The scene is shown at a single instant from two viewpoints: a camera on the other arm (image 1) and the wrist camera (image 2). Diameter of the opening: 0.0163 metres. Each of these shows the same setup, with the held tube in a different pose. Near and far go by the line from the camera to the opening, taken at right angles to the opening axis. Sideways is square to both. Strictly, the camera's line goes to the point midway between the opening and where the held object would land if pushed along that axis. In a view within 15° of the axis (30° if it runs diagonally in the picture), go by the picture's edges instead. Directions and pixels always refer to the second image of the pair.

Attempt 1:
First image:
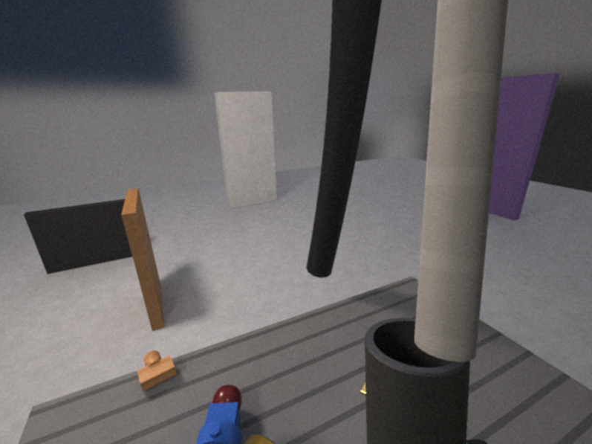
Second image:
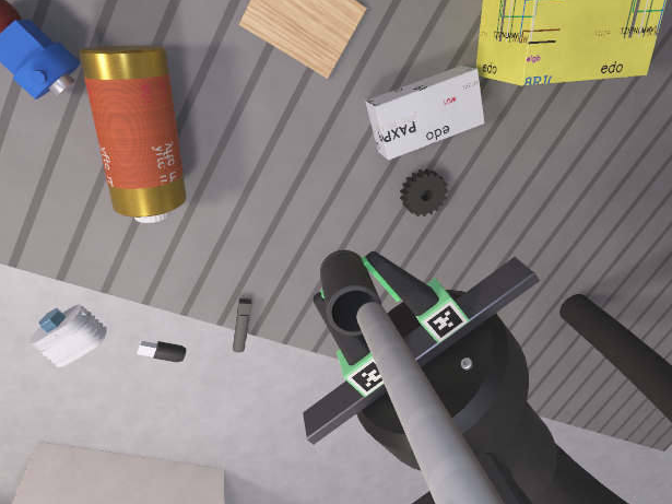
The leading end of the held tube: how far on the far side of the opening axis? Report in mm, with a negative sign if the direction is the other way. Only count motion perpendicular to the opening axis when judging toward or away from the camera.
2.9

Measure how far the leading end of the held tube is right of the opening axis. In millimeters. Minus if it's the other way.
5.0

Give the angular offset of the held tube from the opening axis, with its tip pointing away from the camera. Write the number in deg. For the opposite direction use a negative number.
6

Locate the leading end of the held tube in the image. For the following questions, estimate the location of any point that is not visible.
(371, 316)

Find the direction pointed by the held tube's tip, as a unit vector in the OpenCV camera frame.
[-0.10, -0.15, 0.98]

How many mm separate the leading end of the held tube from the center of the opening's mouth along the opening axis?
1.5 mm

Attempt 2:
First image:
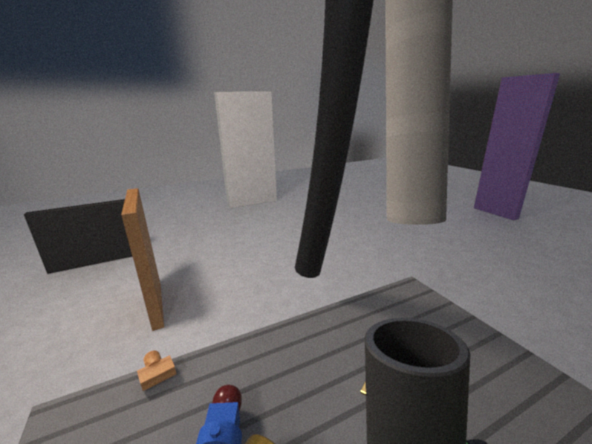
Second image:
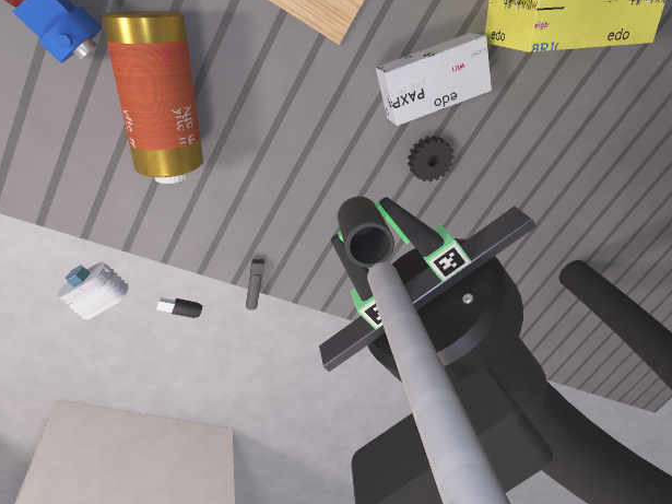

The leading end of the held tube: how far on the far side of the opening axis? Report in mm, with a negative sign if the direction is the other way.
0.0

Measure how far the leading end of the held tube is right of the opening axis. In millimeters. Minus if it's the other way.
0.0

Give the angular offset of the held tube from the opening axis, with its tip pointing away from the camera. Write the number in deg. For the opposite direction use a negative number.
0

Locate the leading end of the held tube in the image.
(382, 275)

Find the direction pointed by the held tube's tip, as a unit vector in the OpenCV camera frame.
[-0.06, -0.32, 0.95]

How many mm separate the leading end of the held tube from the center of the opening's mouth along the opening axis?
25.3 mm

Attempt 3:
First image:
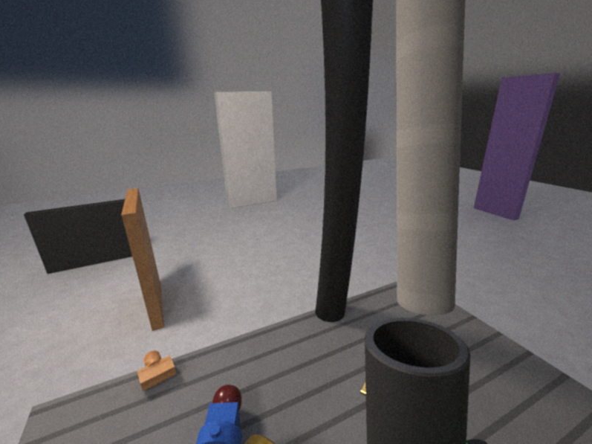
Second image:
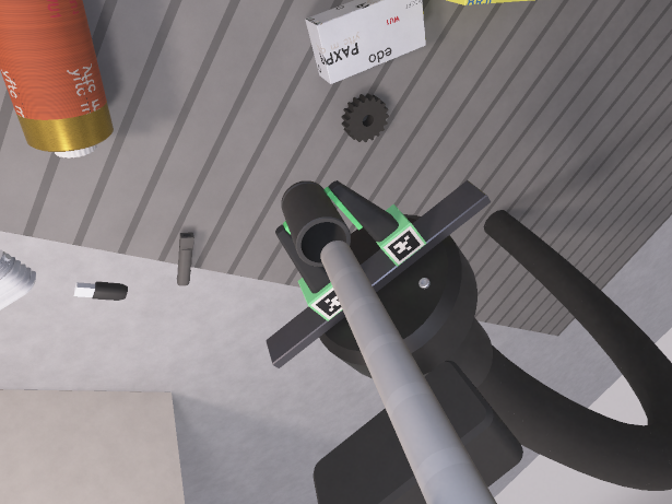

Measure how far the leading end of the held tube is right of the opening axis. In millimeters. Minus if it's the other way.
1.9

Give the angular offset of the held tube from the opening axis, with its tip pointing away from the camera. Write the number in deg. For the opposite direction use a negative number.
0

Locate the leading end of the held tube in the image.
(335, 254)

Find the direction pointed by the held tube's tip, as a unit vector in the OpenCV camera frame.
[-0.23, -0.41, 0.88]

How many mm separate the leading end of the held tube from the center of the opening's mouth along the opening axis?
8.8 mm

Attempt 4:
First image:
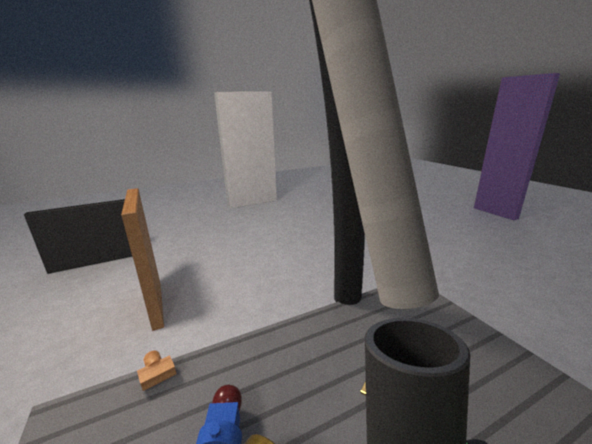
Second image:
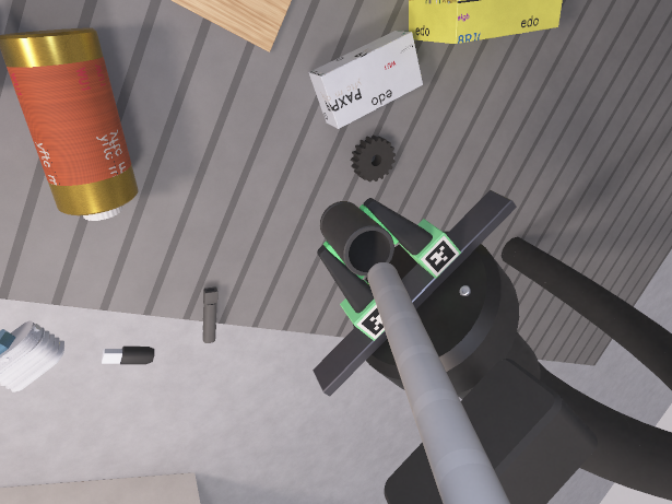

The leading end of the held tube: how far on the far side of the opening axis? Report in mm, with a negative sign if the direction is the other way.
3.6

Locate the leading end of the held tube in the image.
(382, 275)

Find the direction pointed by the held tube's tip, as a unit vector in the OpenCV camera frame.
[-0.06, -0.32, 0.95]

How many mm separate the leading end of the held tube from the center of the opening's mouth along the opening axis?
11.4 mm
